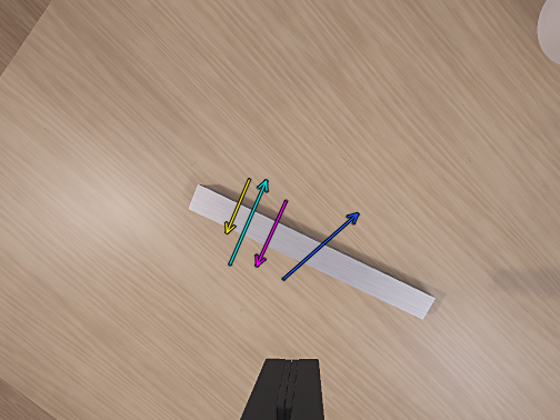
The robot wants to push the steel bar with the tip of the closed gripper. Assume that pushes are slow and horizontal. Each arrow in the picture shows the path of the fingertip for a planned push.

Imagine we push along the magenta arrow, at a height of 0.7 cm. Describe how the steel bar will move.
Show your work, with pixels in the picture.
The push goes from (286, 201) to (257, 265).
In the picture, it goes mostly down.
The center of mass is at (315, 253).
The push's line passes left of the center of mass.
Pushing down, left of the center of mass, turns it counterclockwise.
Answer: It slides, and turns counterclockwise by about 25° (seen from above).
